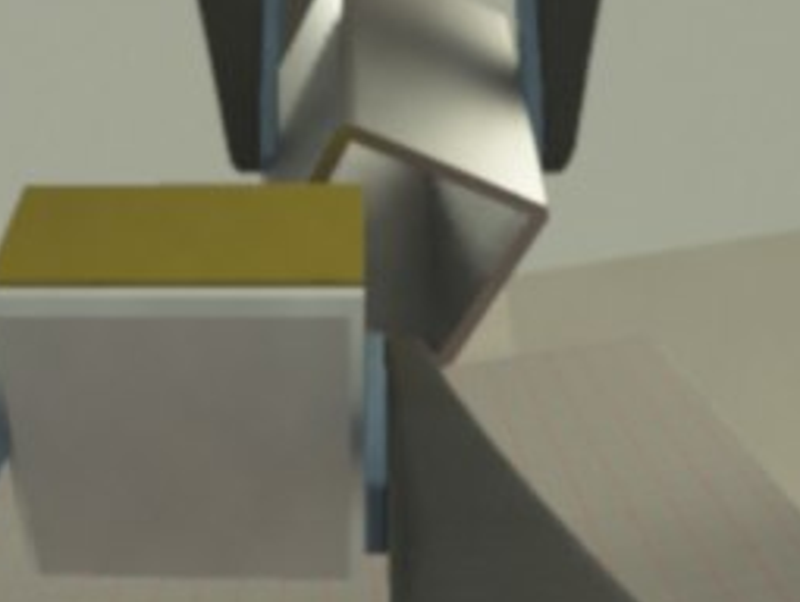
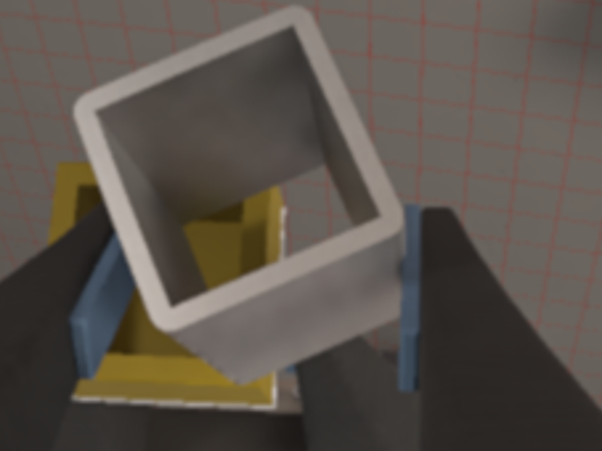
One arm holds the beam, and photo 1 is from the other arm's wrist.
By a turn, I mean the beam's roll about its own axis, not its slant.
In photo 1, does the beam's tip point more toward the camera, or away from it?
Toward
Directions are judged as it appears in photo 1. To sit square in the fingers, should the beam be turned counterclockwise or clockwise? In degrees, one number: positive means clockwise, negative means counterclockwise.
-25
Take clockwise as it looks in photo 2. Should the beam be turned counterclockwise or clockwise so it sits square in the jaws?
Clockwise
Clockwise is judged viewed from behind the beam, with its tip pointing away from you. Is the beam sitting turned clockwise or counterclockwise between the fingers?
Counterclockwise
